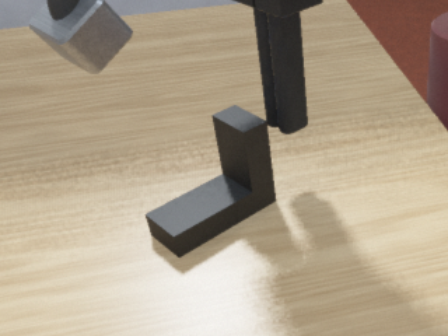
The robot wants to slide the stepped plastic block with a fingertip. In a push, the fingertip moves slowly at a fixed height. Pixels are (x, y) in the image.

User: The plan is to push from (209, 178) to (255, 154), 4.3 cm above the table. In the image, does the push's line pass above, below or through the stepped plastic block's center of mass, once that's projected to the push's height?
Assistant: Below it

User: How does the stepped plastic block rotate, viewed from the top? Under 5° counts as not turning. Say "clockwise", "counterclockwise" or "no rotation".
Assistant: counterclockwise
